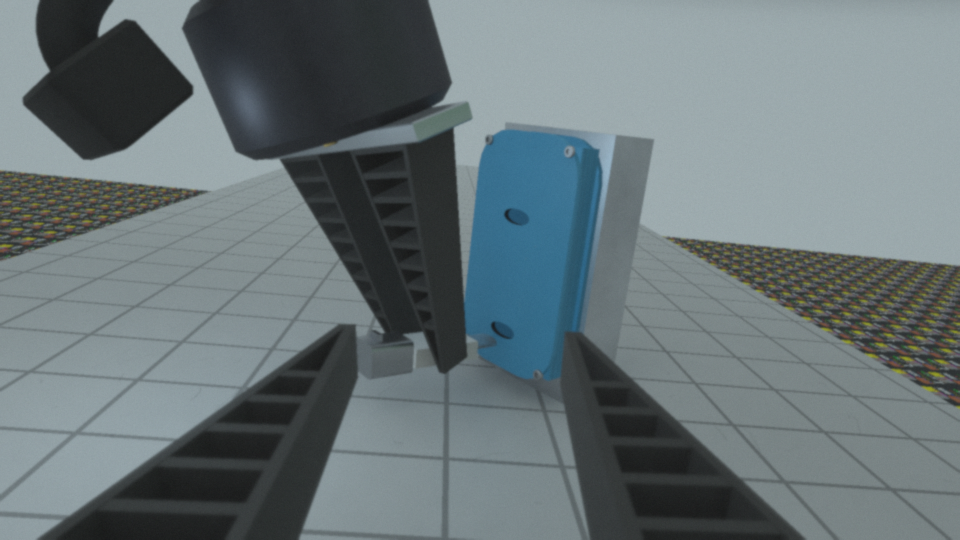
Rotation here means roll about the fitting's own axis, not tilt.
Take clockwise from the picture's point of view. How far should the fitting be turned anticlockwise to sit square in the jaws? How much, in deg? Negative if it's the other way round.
6
